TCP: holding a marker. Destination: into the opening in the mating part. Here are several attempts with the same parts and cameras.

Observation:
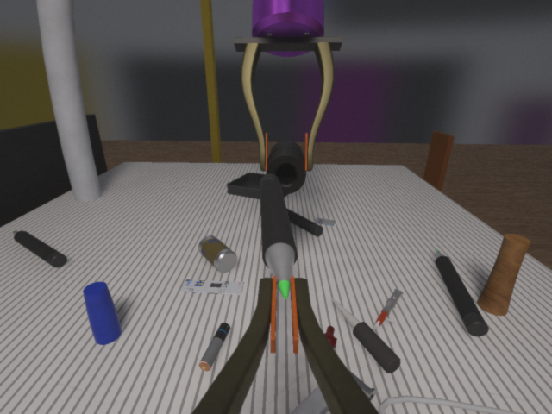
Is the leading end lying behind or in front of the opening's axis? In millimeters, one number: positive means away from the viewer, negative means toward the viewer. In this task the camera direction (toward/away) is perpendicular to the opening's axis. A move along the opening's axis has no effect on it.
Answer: 4.9

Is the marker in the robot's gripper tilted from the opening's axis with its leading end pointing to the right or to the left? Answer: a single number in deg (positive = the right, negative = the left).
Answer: -6

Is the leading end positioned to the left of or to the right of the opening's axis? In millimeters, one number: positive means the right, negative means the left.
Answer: -13.2
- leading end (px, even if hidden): [269, 183]

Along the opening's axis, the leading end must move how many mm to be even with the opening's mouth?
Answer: Can't tell exactly at this size: roughly 8 to 35 mm. A closer look would help.

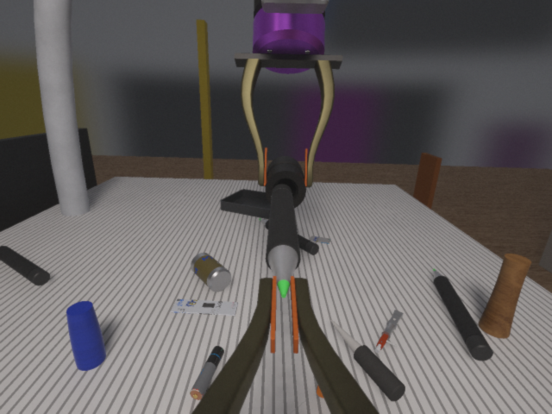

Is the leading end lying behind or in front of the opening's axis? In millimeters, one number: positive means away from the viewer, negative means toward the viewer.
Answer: 2.2

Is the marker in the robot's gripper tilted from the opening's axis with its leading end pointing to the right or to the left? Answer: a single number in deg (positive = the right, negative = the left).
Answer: 0

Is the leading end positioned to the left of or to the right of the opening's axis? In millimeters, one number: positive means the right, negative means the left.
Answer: -3.2
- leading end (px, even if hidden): [281, 193]

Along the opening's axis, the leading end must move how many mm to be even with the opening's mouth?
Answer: Can't tell exactly at this size: roughly 0 to 22 mm. A closer look would help.

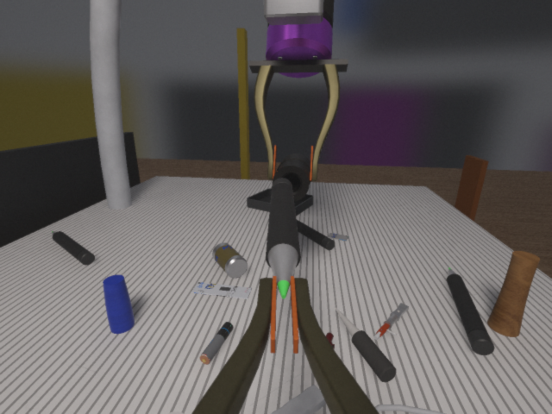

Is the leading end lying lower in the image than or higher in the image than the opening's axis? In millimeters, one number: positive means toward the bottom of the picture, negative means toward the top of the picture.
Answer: -3.7

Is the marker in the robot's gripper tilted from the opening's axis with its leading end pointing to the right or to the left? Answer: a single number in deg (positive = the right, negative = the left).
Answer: -7

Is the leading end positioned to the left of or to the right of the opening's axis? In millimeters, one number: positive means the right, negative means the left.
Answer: -4.9
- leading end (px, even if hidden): [282, 187]

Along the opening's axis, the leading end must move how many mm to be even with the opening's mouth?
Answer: Can't tell exactly from nearly end-on: roughly 23 to 52 mm. A side view would help.

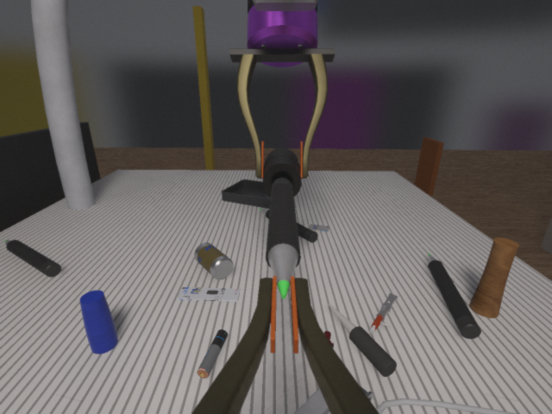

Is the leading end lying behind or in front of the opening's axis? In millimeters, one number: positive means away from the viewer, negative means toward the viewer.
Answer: 0.0

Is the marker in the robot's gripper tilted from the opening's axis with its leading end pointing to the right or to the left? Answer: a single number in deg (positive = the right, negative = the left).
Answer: 0

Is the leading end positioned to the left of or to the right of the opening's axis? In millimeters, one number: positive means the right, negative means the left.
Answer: 0.0
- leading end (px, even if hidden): [282, 187]

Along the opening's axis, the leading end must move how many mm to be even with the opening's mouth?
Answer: Can't tell exactly at this size: roughly 10 to 37 mm. A closer look would help.

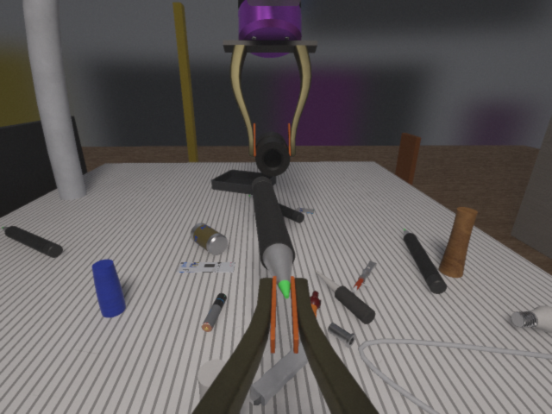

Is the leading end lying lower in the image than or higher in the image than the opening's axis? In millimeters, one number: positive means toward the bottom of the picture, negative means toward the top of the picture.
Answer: 10.5

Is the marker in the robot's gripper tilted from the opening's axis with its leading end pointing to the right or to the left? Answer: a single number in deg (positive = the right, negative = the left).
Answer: -4

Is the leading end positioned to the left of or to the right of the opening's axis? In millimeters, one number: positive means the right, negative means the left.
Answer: -11.2
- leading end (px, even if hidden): [261, 186]

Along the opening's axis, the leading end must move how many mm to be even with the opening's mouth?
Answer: Can't tell exactly from nearly end-on: roughly 50 to 82 mm. A side view would help.

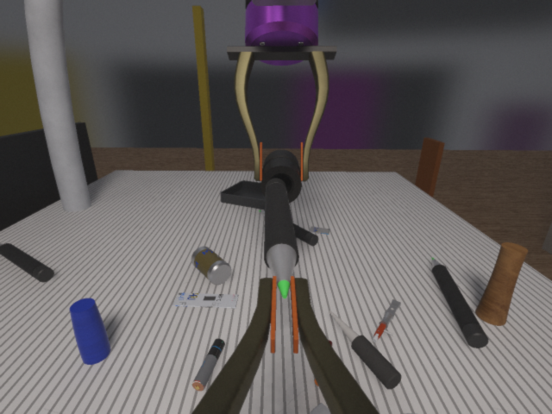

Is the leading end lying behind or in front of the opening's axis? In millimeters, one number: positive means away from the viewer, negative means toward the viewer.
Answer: 1.1

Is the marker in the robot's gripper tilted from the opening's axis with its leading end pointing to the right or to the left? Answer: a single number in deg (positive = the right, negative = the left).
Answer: -2

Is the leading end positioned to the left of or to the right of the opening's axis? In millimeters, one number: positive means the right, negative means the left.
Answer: -4.7
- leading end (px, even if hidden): [275, 187]

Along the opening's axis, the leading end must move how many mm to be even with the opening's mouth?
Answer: Can't tell exactly at this size: roughly 0 to 25 mm. A closer look would help.

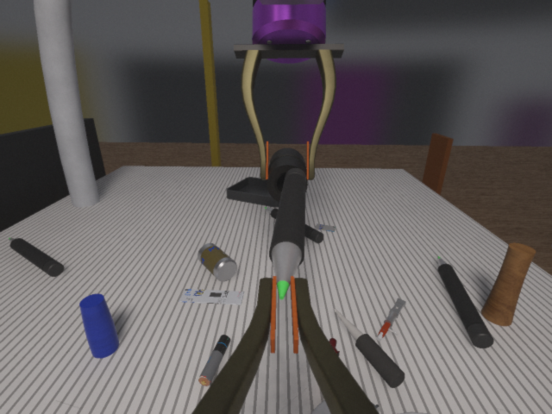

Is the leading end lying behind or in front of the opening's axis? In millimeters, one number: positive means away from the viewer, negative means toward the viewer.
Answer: -7.3

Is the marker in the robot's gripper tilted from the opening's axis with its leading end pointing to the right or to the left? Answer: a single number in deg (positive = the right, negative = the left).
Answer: 4

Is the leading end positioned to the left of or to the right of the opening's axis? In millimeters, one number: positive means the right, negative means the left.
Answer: 7.3
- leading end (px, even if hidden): [295, 177]

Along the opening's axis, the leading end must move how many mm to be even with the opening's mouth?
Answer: Can't tell exactly at this size: roughly 0 to 27 mm. A closer look would help.

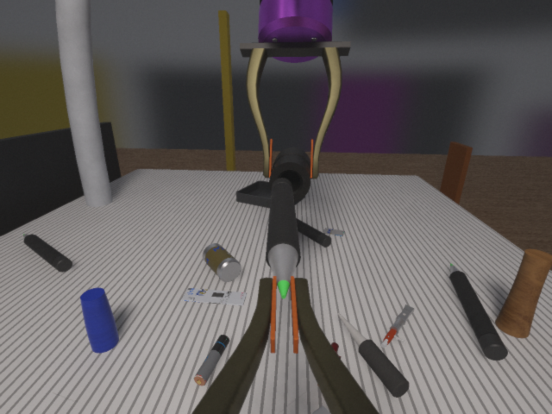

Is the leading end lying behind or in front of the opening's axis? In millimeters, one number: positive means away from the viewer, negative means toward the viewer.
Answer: 5.3

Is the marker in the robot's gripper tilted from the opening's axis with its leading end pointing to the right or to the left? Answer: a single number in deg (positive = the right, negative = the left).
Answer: -4

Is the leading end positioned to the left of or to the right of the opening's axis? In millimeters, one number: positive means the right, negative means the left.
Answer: -5.7
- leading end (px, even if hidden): [282, 187]

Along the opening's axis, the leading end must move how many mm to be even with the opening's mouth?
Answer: Can't tell exactly at this size: roughly 0 to 23 mm. A closer look would help.
